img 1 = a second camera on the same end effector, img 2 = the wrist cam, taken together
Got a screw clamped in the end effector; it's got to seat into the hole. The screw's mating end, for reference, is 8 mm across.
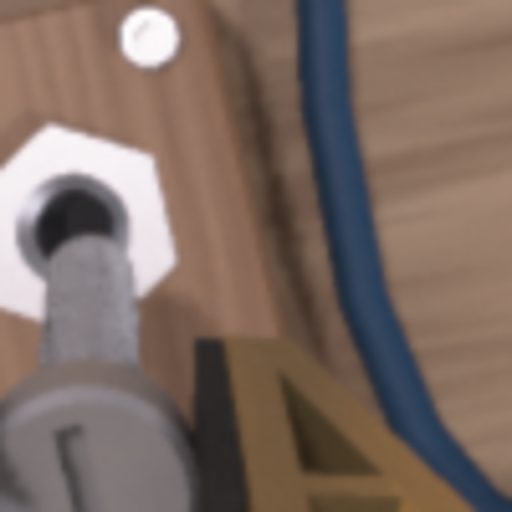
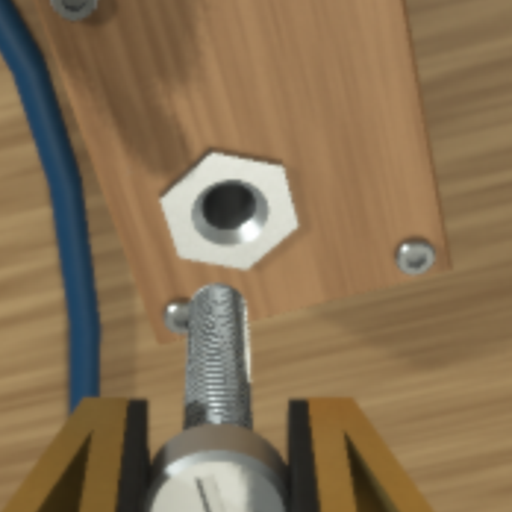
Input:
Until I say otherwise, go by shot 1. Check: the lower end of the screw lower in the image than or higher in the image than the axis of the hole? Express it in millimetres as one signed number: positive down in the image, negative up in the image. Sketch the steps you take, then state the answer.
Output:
Leading end at (90,277), hole at (73,231)
Gap along the axis ≈ 27.5 mm
Pushed straight in, it lands at (116,263)
Its miss has a component of 32.6 px down in the image
Scale that way ≈ 10.22 px/mm
Offset = 32.6 / 10.22 = 3.2 mm
=> 3.2
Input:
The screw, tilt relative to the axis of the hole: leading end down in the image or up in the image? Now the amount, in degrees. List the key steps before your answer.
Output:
Leading end at (90,277)
50 mm back along its center line: (86,485)
If it were straight, that would be at (22,315)
The difference has a component of 172.5 px down in the image
At about 15.12 px/mm, that's 172.5 / 15.12 = 11.4 mm
Its rear end leans asin(11.4 / 50) = 13° that way, so its leading end points up in the image
=> 13° up
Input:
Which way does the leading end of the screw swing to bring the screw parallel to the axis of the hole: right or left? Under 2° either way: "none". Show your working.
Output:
Leading end at (90,277)
50 mm back along its center line: (86,485)
If it were straight, that would be at (22,315)
The difference has a component of 62.7 px right
At about 14.76 px/mm, that's 62.7 / 14.76 = 4.2 mm
Its rear end leans asin(4.2 / 50) = 5° that way, so its leading end points left
=> right
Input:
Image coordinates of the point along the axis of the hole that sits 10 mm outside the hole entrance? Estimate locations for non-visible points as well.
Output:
(62,234)
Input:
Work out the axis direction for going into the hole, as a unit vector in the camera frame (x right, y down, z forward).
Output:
[0.08, 0.12, 0.99]
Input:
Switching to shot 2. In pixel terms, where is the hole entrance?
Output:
(230,213)
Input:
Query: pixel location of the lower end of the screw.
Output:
(217,308)
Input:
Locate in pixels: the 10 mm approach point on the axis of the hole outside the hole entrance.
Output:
(236,251)
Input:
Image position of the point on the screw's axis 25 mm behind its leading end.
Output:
(217,394)
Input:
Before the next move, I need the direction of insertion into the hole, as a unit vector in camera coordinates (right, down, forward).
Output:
[-0.09, -0.67, 0.74]
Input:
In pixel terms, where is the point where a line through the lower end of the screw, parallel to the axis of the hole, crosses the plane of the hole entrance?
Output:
(200,196)
